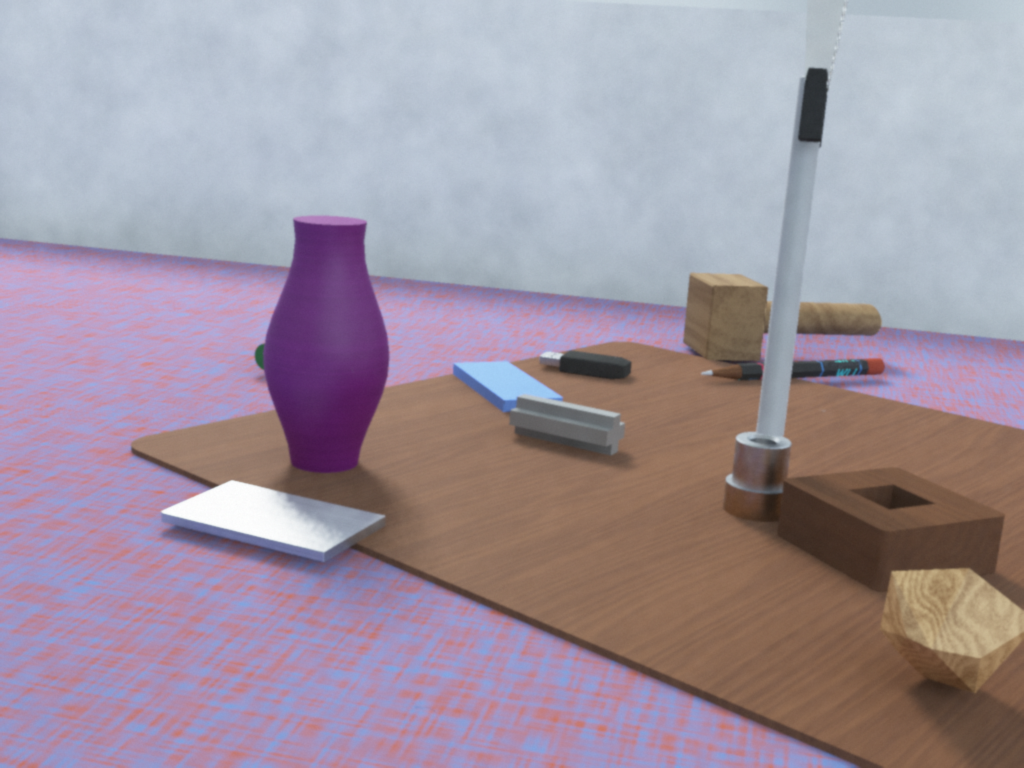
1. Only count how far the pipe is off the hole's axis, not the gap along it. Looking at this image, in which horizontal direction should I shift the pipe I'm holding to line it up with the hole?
To the left.
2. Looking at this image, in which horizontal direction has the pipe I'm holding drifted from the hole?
To the right.
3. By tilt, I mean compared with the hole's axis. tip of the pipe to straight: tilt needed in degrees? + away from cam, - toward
+9°
